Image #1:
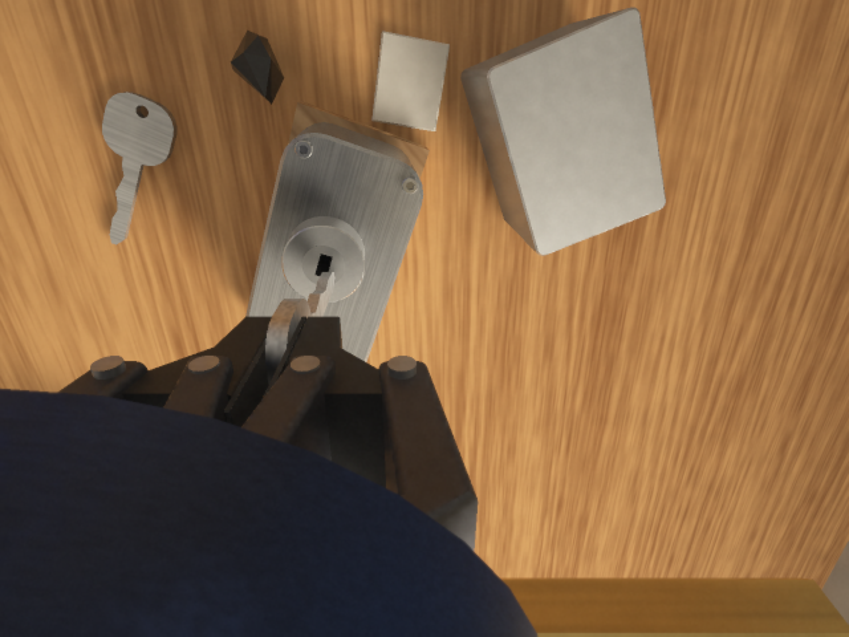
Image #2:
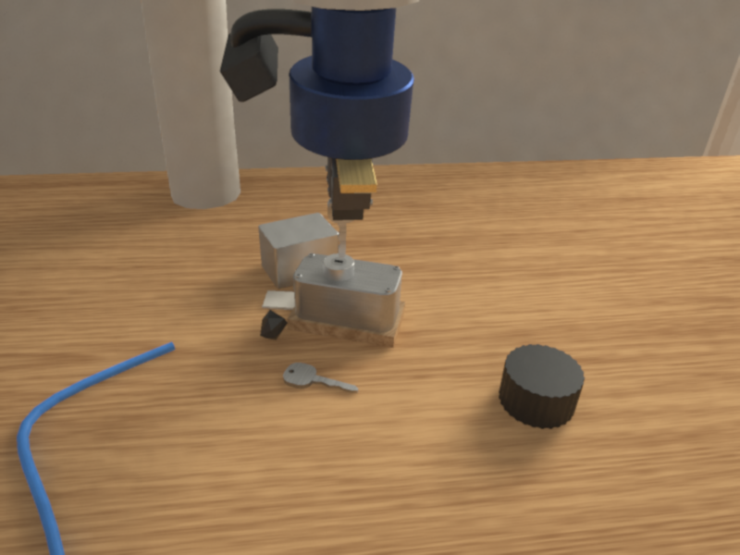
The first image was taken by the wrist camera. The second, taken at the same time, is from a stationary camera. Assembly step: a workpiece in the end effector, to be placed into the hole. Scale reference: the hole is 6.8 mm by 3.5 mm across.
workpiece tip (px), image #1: (329, 275)
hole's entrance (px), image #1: (323, 266)
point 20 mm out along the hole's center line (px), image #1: (317, 294)
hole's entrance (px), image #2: (338, 261)
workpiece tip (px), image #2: (341, 258)
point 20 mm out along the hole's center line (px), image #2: (338, 238)
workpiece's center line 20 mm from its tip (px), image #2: (341, 236)
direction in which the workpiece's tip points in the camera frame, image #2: [-0.05, 0.77, 0.64]
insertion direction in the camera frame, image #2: [-0.03, 0.83, 0.56]
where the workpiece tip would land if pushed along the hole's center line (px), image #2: (341, 260)
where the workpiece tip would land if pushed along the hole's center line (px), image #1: (330, 272)
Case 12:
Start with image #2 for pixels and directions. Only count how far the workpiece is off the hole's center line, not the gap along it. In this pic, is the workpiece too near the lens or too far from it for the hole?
Too far
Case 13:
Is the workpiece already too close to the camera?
No
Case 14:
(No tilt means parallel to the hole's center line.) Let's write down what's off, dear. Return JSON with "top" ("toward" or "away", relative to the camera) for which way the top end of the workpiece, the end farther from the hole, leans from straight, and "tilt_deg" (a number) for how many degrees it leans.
{"top": "toward", "tilt_deg": 6}
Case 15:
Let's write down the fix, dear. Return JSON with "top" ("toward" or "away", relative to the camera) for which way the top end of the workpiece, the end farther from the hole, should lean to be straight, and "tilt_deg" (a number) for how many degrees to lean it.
{"top": "away", "tilt_deg": 6}
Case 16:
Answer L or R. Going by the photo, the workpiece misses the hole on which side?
R
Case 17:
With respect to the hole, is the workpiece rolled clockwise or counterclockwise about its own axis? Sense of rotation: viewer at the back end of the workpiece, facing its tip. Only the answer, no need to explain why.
counterclockwise
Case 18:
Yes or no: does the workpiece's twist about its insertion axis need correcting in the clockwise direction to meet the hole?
Yes
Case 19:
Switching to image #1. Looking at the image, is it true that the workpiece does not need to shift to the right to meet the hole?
Yes
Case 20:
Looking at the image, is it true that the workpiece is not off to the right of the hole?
No
